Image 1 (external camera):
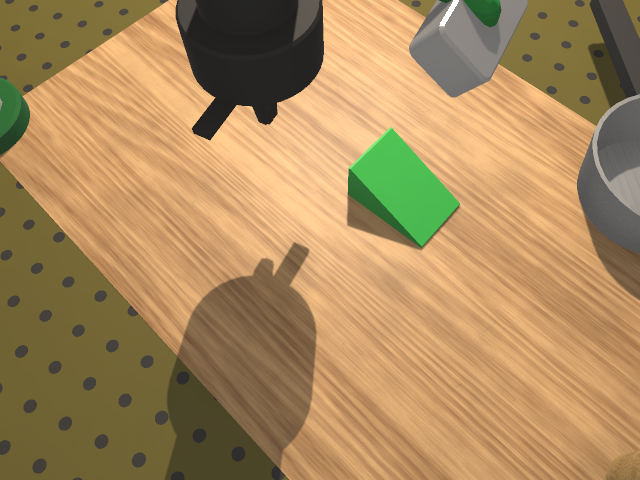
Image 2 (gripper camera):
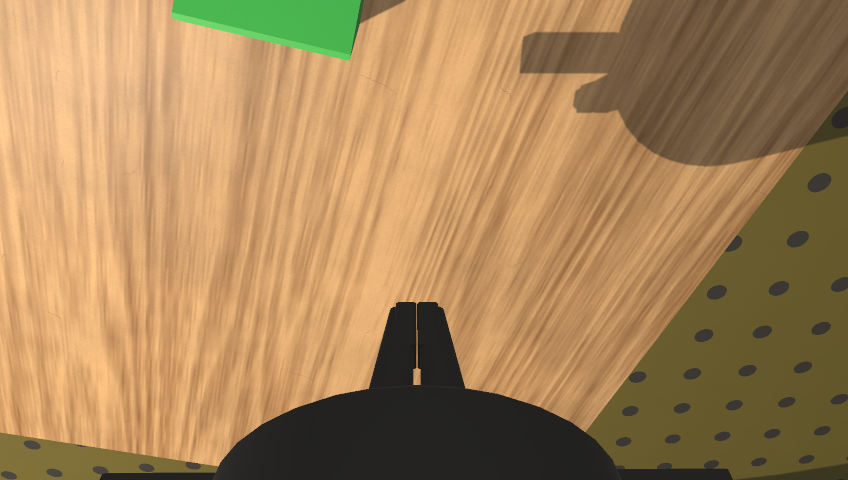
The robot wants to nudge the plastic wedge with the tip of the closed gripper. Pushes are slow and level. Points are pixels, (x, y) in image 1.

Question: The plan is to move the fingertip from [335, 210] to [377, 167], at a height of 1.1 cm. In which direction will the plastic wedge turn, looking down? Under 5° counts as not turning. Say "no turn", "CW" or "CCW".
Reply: CW
